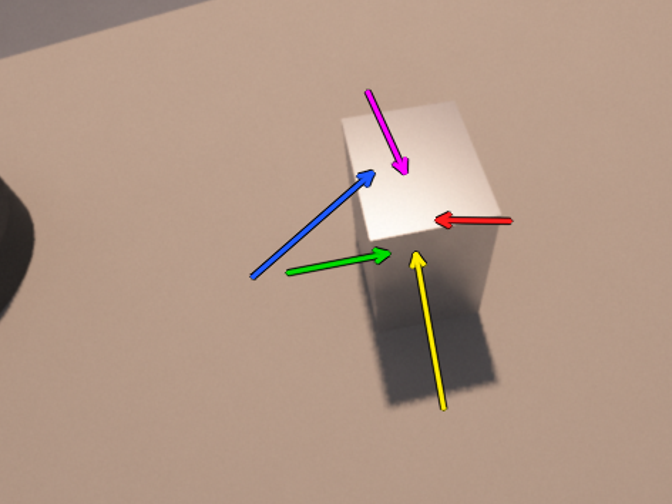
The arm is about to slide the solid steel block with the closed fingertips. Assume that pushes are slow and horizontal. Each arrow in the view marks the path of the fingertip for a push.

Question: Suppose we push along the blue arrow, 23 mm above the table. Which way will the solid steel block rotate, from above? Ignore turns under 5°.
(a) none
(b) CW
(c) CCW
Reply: b
